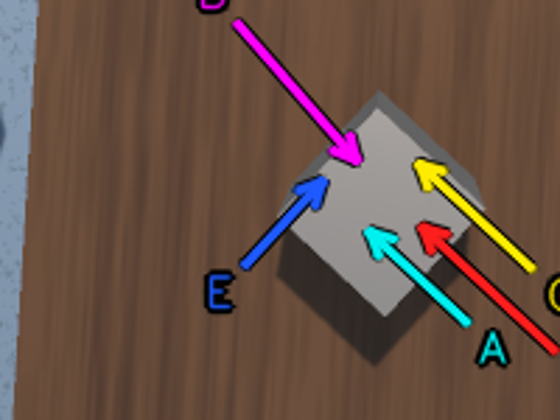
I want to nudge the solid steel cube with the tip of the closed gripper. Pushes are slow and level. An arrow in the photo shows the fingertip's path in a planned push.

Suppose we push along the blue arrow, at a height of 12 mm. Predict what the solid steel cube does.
It slides, and turns clockwise by about 35° (seen from above).
